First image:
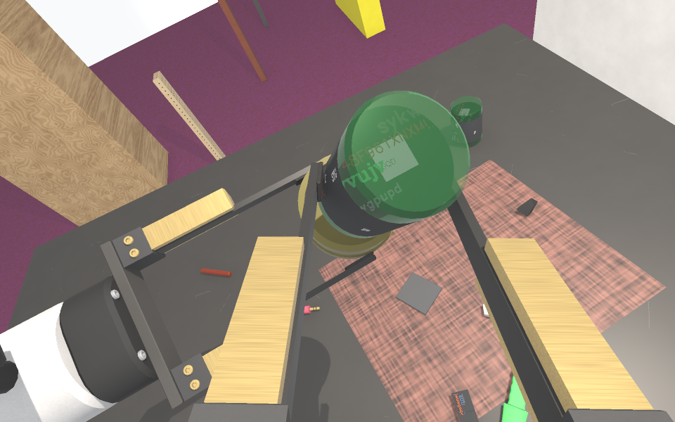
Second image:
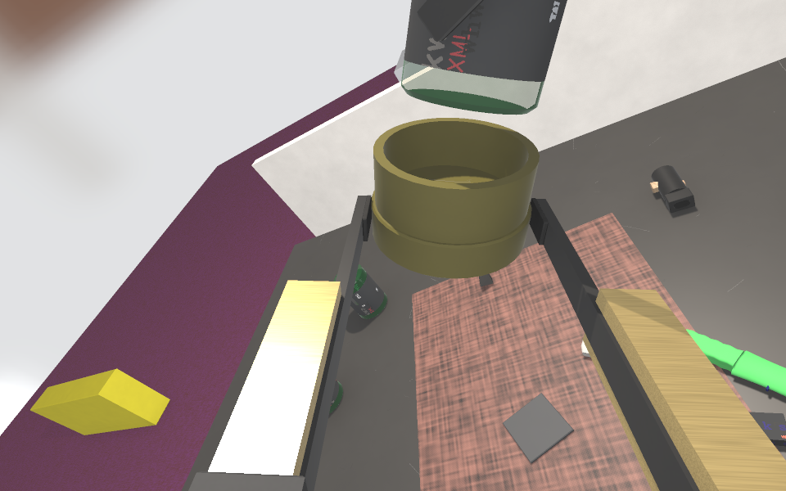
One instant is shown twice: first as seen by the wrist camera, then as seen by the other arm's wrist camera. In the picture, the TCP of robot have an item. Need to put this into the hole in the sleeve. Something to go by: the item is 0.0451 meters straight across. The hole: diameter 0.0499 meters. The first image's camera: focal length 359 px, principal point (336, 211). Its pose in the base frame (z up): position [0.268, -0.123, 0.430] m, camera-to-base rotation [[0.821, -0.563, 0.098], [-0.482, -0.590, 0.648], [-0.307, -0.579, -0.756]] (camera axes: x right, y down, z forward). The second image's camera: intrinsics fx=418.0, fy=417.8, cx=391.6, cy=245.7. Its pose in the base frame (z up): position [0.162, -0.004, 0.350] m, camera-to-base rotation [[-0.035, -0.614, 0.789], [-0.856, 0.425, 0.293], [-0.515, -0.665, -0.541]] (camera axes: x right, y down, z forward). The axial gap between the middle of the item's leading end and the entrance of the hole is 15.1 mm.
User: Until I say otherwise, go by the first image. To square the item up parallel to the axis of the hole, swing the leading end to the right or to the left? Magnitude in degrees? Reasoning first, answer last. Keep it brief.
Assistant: Leading end at (360, 194)
50 mm back along its center line: (395, 164)
If it were straight, that would be at (366, 161)
The difference has a component of 29.3 px to the right
At about 2.69 px/mm, that's 29.3 / 2.69 = 10.9 mm
Its tail end leans asin(10.9 / 50) = 13° that way, so its leading end points to the left
Final answer: 13° right
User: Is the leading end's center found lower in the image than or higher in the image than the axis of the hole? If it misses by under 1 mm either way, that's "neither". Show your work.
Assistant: Leading end at (360, 194), hole at (349, 200)
Gap along the axis ≈ 15.1 mm
Pushed straight in, it lands at (358, 201)
Its miss has a component of 1.1 px toward the bottom of the picture
Scale that way ≈ 1.78 px/mm
Offset = 1.1 / 1.78 = 0.6 mm
Final answer: neither
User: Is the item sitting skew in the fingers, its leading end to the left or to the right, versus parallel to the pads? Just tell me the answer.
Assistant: left
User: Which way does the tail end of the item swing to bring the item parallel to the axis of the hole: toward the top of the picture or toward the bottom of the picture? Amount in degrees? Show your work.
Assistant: Leading end at (360, 194)
50 mm back along its center line: (395, 164)
If it were straight, that would be at (366, 161)
The difference has a component of 2.5 px toward the bottom of the picture
At about 2.56 px/mm, that's 2.5 / 2.56 = 1.0 mm
Its tail end leans asin(1.0 / 50) = 1° that way, so its leading end points toward the top of the picture
Final answer: 1° up
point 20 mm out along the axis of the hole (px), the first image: (350, 190)
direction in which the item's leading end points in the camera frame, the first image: [-0.20, 0.17, 0.96]
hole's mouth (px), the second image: (454, 147)
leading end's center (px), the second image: (466, 100)
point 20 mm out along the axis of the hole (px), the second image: (459, 89)
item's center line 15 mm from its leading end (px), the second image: (476, 51)
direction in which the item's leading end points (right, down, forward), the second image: [-0.13, 0.88, 0.46]
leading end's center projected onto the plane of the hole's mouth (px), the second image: (462, 143)
